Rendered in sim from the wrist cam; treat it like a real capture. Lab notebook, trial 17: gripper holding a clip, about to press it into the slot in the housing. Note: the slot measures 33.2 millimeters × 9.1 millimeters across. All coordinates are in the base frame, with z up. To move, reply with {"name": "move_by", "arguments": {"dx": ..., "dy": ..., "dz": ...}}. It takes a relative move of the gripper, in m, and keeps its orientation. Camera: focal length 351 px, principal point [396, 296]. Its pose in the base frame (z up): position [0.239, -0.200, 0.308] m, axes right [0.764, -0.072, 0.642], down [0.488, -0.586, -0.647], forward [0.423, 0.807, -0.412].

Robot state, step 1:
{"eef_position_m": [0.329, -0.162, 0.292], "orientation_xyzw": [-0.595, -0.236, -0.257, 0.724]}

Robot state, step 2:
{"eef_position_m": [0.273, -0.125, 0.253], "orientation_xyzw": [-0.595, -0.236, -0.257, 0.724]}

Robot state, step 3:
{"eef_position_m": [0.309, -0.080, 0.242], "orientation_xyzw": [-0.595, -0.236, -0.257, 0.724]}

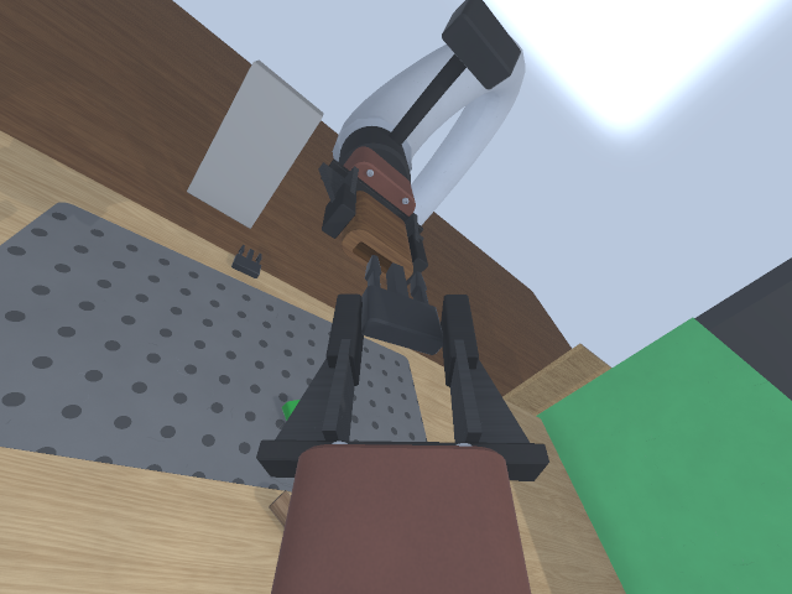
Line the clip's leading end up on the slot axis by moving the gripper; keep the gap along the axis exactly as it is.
{"name": "move_by", "arguments": {"dx": 0.001, "dy": 0.001, "dz": -0.013}}
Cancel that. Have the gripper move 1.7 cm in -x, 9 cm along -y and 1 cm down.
{"name": "move_by", "arguments": {"dx": -0.017, "dy": -0.090, "dz": -0.010}}
